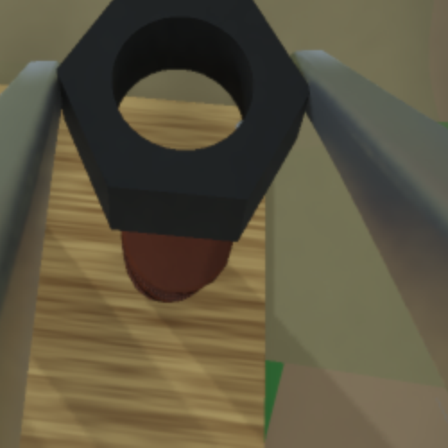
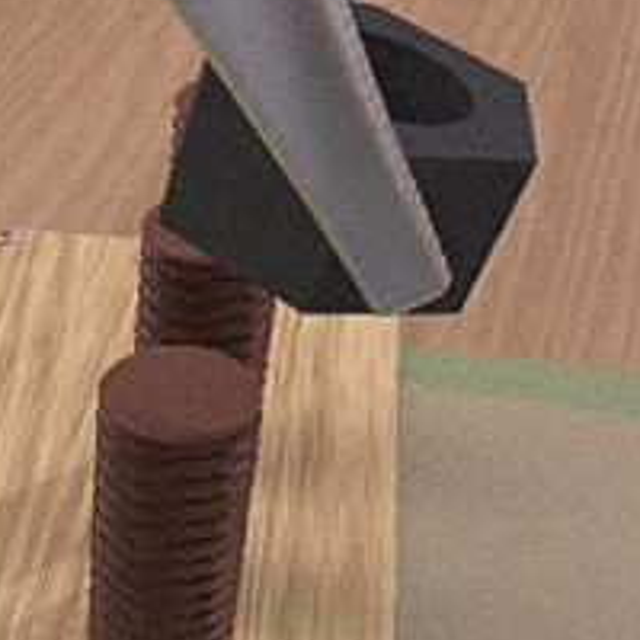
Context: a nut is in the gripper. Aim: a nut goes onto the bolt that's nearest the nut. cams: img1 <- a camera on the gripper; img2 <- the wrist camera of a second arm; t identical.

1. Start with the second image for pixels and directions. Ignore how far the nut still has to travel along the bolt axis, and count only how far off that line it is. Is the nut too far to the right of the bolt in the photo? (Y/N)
Y

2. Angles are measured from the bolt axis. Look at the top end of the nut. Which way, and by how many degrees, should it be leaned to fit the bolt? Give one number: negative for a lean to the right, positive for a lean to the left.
+13°
